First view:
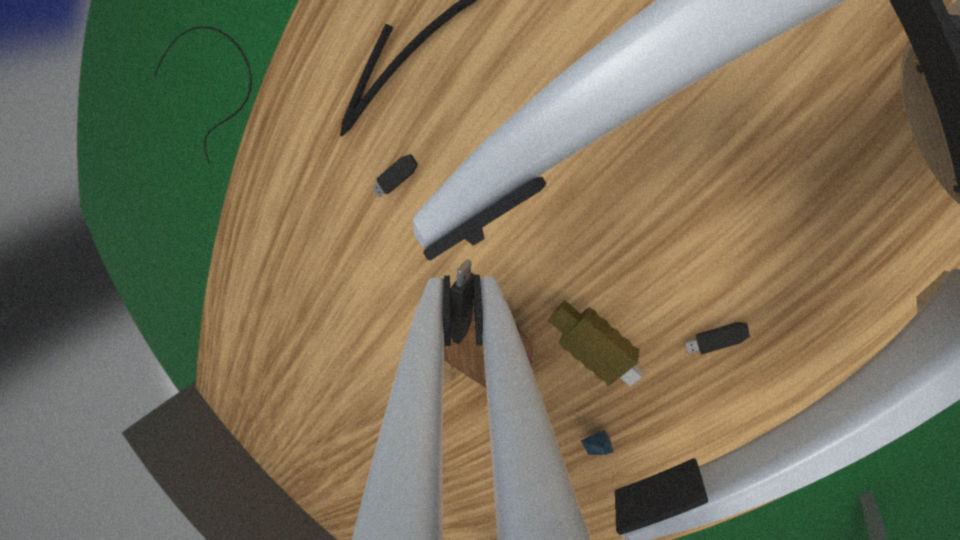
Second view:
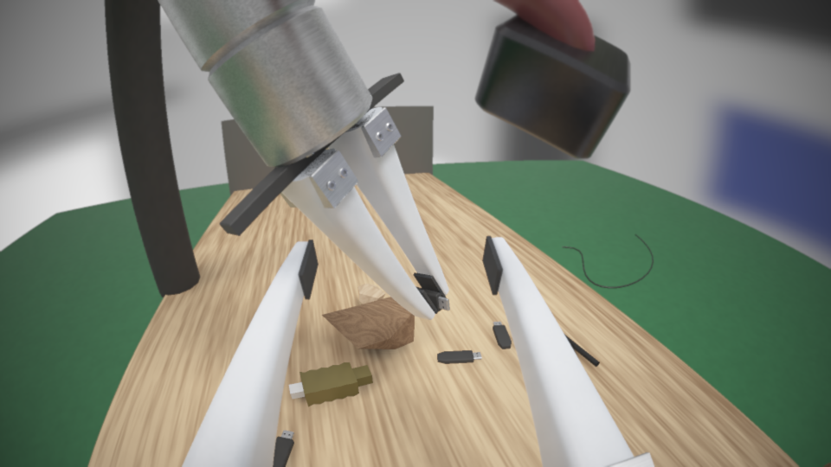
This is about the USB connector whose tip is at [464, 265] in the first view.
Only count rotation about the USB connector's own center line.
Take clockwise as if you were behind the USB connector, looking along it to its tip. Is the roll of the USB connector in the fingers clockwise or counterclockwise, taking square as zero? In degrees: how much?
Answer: counterclockwise, 28.1°
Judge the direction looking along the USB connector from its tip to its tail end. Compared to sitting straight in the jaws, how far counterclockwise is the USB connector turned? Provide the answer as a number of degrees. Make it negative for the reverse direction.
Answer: -28.1
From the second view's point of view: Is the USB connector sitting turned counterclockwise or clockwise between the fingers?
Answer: clockwise
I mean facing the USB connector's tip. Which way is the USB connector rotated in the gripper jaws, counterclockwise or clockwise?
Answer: clockwise
